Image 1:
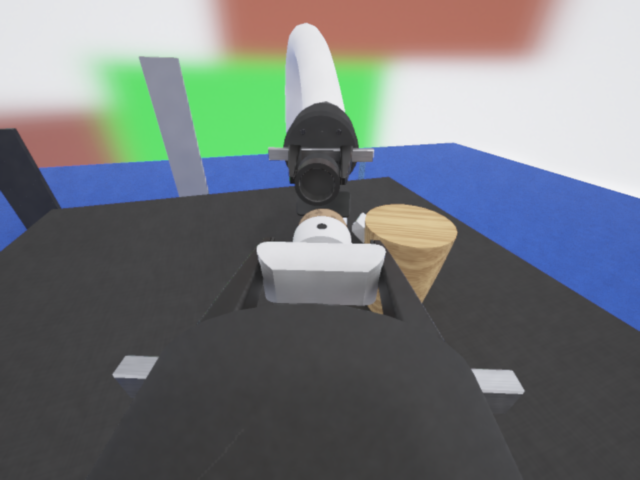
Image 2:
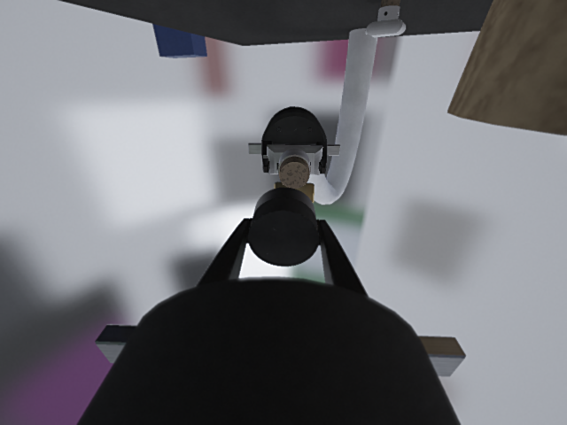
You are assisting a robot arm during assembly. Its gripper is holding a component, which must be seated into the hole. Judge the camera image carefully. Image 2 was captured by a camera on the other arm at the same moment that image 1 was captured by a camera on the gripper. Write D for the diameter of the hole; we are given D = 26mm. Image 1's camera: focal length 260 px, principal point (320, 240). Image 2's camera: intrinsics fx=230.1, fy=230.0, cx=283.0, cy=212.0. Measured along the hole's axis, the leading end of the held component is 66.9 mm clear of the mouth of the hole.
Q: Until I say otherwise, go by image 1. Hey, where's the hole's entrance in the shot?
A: (317, 185)
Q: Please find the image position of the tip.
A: (322, 228)
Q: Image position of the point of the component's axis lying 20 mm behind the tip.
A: (321, 252)
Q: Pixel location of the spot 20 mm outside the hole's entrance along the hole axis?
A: (315, 197)
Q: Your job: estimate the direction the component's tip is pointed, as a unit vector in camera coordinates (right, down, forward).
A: [0.03, -0.61, 0.79]
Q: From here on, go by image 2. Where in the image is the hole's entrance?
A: (284, 214)
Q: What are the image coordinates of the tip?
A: (294, 175)
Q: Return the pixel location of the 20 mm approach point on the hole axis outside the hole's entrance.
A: (285, 198)
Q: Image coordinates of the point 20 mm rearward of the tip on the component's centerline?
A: (294, 166)
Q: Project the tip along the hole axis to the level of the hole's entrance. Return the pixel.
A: (295, 221)
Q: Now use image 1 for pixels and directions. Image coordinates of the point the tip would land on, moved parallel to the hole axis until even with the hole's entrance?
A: (325, 180)
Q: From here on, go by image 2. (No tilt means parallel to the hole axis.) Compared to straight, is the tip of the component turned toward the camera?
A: No
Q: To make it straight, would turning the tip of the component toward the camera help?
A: Yes
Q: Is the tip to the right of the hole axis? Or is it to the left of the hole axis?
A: right
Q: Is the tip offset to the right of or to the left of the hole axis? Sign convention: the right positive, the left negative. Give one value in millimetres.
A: +6
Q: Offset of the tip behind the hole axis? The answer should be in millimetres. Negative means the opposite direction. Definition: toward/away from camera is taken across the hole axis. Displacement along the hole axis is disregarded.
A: +4
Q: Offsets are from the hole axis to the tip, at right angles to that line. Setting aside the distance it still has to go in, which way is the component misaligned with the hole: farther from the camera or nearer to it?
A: Farther
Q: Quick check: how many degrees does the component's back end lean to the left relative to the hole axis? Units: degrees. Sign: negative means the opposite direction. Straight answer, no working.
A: 0
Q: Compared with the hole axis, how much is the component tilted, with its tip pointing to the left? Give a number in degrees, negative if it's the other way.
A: 0
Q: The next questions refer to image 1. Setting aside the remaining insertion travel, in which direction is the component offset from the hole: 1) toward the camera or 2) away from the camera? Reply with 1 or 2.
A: 1
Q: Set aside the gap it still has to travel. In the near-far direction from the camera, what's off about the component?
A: It's too near the camera.
